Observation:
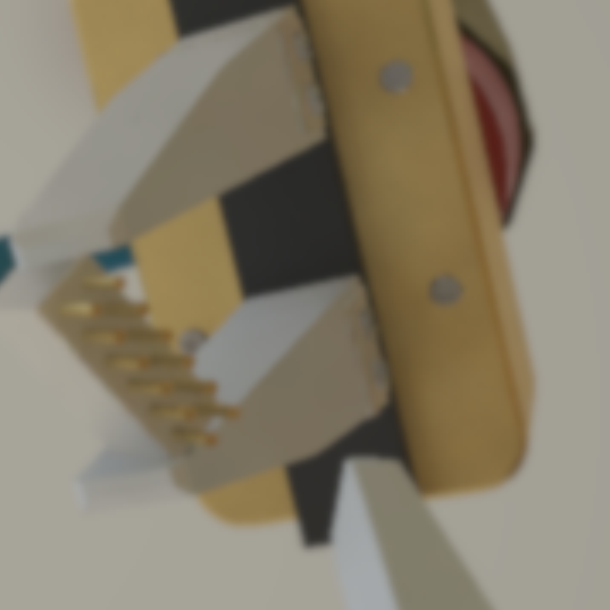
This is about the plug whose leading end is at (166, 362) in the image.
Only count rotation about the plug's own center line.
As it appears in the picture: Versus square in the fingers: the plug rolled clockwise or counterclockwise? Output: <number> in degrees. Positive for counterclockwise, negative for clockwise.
30
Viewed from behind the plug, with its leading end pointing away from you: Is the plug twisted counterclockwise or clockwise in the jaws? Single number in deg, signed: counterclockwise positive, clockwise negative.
-30
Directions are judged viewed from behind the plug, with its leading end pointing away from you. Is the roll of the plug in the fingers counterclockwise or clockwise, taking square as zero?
clockwise
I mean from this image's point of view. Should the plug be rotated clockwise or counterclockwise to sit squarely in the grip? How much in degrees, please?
30° clockwise
